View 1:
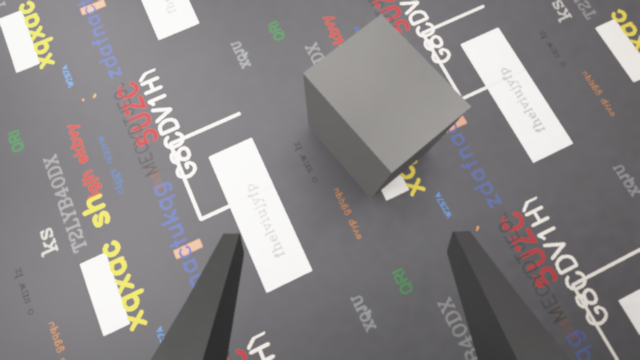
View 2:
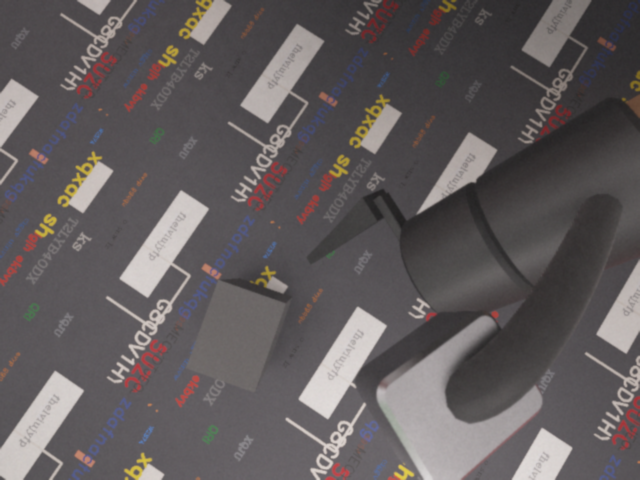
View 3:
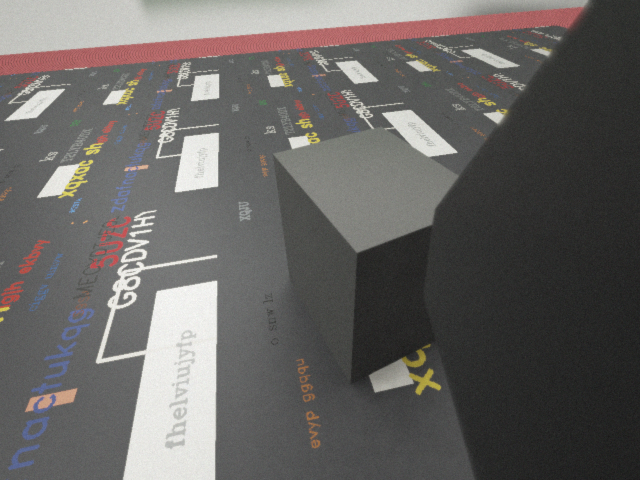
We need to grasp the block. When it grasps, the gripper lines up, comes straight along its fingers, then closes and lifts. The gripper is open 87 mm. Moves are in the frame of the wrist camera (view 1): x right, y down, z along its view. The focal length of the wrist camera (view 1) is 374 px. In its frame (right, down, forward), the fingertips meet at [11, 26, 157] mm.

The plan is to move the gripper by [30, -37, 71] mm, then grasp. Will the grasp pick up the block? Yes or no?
No

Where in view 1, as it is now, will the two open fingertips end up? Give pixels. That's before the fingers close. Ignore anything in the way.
[315, 162] and [458, 161]

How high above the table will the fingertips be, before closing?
64 mm

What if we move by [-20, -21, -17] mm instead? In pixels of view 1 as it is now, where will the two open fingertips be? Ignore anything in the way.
[178, 193] and [411, 191]

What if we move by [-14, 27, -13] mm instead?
[199, 318] and [425, 316]
